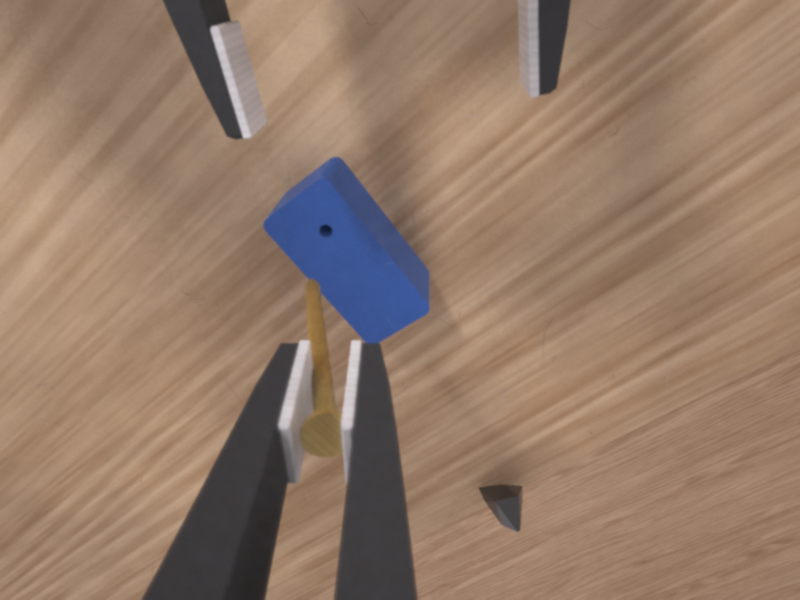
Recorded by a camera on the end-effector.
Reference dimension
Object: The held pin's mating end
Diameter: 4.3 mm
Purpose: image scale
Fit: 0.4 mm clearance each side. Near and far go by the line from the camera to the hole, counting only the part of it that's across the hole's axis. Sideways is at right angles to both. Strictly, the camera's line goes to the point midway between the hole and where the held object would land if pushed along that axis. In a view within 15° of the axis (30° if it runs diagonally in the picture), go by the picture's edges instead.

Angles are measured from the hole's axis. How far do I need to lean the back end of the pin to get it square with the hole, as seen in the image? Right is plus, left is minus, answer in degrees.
-10°

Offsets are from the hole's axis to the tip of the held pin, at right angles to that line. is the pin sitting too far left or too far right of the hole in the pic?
too far right

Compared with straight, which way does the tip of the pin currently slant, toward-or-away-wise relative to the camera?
Away from the camera

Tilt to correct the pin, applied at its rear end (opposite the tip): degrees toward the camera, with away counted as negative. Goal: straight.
-12°

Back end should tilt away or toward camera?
away
